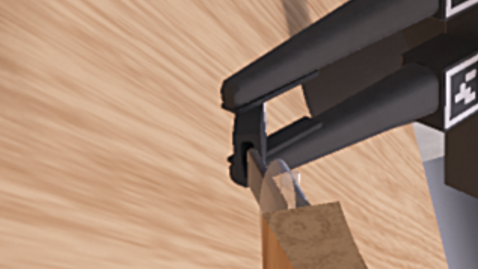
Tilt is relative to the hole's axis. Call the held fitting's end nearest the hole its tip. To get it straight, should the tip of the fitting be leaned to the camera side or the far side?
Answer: Lean it 3.5° to the camera side.
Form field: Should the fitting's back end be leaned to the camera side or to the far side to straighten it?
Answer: The back end should be leaned 3.5° to the far side.
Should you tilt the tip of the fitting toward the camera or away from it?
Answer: toward
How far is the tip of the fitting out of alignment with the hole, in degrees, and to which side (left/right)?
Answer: 16.7 degrees, left
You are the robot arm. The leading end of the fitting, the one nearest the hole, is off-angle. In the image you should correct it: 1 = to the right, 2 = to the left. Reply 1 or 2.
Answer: 1
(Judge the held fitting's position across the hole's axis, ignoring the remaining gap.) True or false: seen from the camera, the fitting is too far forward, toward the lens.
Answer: True
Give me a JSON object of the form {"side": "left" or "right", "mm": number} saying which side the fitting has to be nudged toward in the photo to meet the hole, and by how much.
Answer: {"side": "left", "mm": 1}
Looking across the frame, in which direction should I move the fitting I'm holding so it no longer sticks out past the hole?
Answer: To the left.
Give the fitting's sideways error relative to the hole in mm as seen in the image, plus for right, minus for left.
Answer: +1 mm
